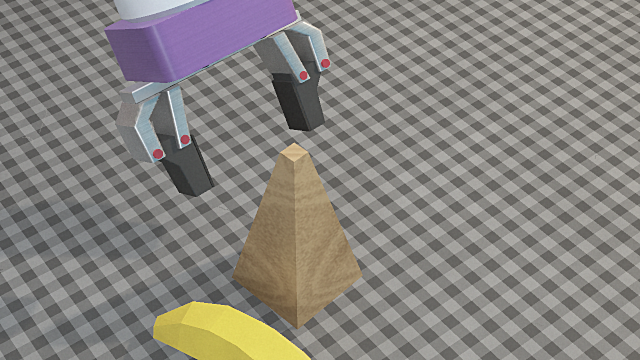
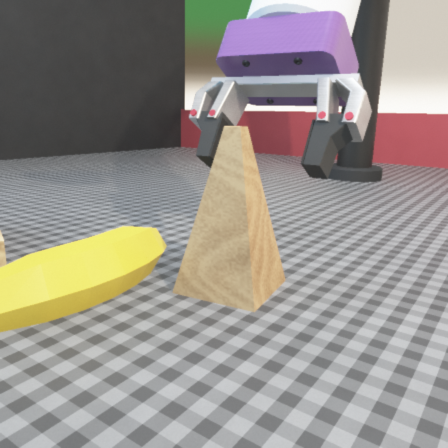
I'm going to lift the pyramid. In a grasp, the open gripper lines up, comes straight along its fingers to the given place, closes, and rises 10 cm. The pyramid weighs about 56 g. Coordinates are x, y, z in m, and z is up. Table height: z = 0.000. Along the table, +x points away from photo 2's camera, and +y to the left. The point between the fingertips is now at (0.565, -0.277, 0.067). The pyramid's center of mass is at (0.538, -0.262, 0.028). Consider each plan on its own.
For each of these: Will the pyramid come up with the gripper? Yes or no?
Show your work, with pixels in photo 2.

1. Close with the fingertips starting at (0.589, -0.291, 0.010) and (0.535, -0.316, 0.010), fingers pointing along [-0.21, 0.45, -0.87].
Open fingertips: (271, 245) and (325, 274)
Their height above the table: 0.010 m
Way in: clear.
Between the pads: nothing. They close 0.012 m short of it.
Answer: No

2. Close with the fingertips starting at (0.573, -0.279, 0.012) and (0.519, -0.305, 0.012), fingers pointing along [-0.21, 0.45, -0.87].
Open fingertips: (257, 249) and (311, 281)
Their height above the table: 0.012 m
Way in: clear.
The fingers overlap it by 0.010 m from their tips.
They only catch its edge, so the first finger pushes it aside.
Answer: No

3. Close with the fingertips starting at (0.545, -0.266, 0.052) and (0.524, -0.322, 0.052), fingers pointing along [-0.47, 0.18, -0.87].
Open fingertips: (241, 195) and (349, 205)
Their height above the table: 0.052 m
Way in: a finger hits the pyramid at (227, 159).
Answer: No

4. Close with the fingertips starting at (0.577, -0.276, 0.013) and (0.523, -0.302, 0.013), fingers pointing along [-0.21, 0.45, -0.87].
Open fingertips: (252, 245) and (305, 276)
Their height above the table: 0.013 m
Way in: clear.
The fingers overlap it by 0.009 m from their tips.
They meet a corner or a slope.
That's too steep for friction to hold.
Answer: No

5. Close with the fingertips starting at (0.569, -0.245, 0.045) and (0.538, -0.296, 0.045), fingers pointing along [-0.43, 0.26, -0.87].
Open fingertips: (205, 200) and (293, 213)
Their height above the table: 0.045 m
Way in: clear.
The fingers overlap it by 0.007 m from their tips.
Width at the pads: 0.028 m
Once gripped, the pads press on it about 15° from head-on.
Weight: about 56 g
Center of mass: (232, 241)
The pads can hold that.
Answer: Yes
